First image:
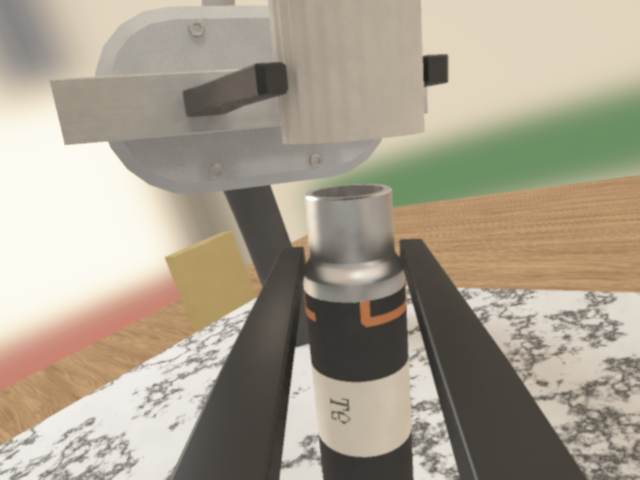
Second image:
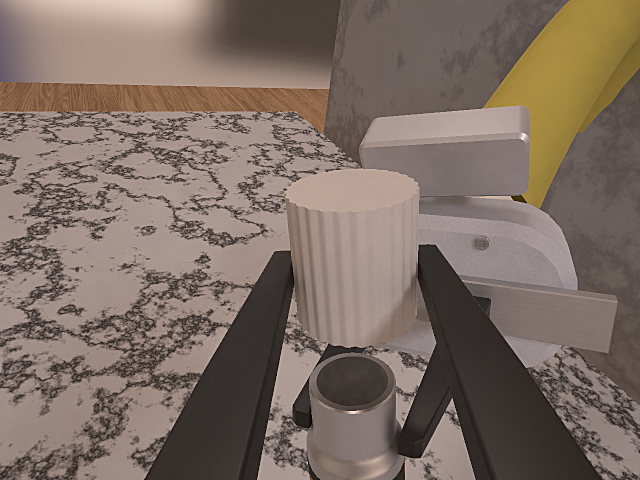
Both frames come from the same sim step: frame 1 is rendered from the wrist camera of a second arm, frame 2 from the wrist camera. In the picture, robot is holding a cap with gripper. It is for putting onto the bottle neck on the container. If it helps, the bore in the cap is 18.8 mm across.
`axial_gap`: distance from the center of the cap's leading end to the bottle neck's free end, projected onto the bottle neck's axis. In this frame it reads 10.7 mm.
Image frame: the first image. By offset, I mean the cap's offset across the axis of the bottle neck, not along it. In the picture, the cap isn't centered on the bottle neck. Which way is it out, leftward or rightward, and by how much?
Rightward, 1.7 mm
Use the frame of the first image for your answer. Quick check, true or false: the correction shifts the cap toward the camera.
False
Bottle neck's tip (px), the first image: (347, 190)
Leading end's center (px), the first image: (352, 137)
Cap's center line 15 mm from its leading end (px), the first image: (346, 45)
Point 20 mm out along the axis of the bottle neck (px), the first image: (340, 85)
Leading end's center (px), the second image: (356, 310)
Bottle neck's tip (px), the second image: (352, 379)
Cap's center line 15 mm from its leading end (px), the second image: (353, 245)
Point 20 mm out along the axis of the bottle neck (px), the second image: (347, 294)
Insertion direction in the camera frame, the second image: [0.07, 0.91, 0.42]
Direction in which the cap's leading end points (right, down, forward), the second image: [0.07, 0.91, 0.42]
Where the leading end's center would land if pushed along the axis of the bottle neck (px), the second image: (358, 351)
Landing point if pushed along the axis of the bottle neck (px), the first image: (356, 197)
